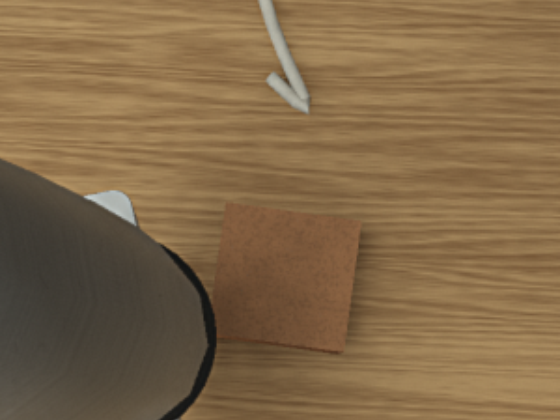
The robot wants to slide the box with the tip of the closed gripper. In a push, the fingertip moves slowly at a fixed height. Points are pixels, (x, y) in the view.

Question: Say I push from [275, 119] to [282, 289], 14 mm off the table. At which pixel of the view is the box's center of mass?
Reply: [282, 279]

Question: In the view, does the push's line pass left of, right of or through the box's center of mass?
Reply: Through it

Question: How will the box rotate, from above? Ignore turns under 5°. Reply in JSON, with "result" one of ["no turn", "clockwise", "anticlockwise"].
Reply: {"result": "no turn"}
